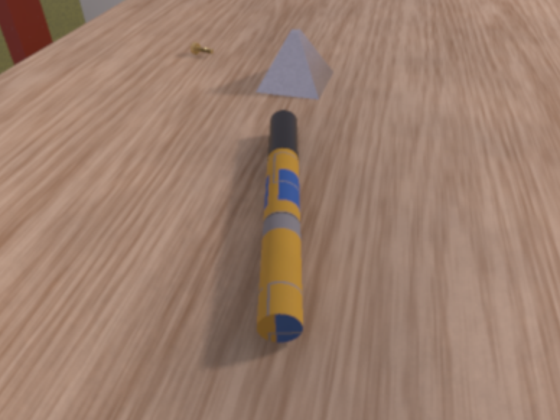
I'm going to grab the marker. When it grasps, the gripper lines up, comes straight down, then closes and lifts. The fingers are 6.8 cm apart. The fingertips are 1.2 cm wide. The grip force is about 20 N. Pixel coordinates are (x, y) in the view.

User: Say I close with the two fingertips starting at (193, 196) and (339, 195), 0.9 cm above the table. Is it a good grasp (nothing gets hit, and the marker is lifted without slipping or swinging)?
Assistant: Yes
